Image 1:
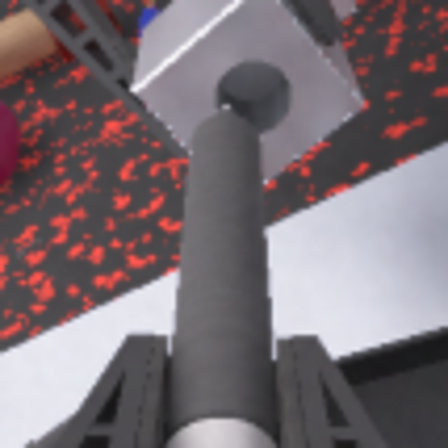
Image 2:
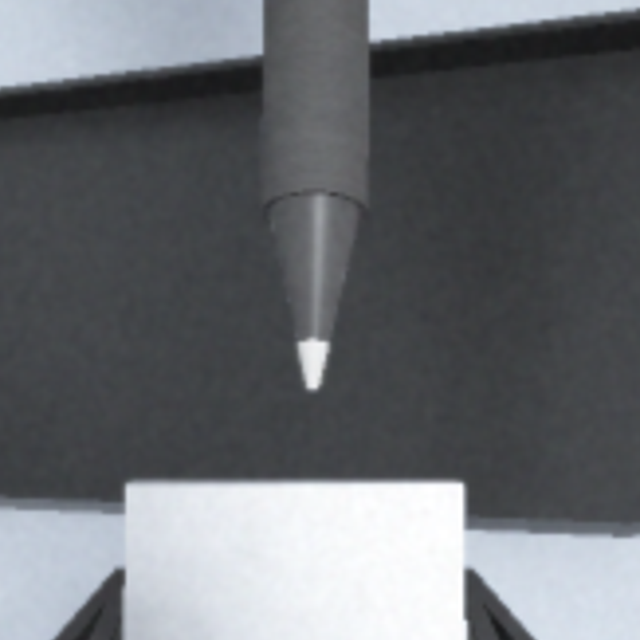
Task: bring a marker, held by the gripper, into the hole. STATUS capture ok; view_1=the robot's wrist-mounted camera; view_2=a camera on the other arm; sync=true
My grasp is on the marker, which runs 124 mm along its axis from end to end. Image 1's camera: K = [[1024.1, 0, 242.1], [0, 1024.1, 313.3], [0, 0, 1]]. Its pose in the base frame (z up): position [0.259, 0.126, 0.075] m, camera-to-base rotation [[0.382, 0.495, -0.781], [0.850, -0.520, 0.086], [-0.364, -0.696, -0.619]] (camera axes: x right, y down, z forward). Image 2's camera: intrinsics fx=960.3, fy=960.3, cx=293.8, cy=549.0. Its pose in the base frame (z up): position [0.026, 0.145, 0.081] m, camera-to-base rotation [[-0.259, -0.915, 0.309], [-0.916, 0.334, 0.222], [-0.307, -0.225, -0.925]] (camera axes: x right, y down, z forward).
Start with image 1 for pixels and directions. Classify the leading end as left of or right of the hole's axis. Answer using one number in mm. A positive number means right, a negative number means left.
-6

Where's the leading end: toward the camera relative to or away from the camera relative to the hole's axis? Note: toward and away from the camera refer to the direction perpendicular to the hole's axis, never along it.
toward

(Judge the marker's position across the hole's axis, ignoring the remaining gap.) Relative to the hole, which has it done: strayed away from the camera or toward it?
toward
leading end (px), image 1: [226, 107]
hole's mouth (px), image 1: [253, 98]
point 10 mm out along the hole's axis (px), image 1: [255, 114]
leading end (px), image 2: [312, 388]
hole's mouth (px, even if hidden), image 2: [288, 501]
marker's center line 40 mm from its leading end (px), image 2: [315, 63]
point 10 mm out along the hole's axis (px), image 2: [288, 422]
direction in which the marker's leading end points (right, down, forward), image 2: [-0.01, 1.00, -0.05]
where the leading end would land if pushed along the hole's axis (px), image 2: [312, 495]
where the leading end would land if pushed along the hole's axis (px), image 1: [224, 86]

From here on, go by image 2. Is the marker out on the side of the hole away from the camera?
No

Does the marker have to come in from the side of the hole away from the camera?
No
